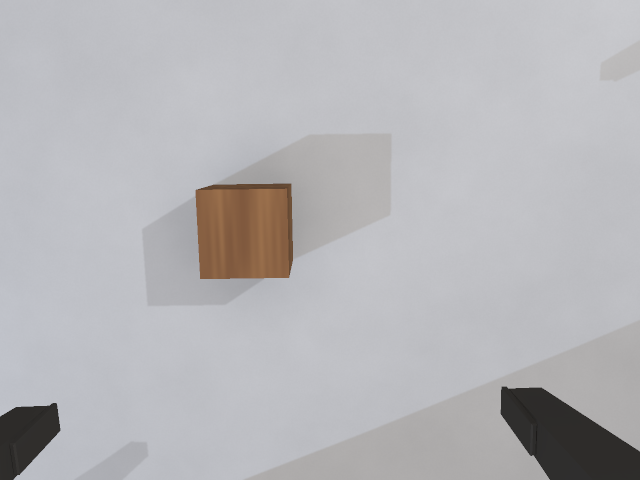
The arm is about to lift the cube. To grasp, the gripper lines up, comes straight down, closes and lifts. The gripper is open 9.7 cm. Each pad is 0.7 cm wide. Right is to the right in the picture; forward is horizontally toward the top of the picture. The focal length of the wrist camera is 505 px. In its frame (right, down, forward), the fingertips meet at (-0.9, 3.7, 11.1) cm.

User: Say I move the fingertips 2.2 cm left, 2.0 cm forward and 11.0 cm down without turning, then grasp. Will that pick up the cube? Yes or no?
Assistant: Yes
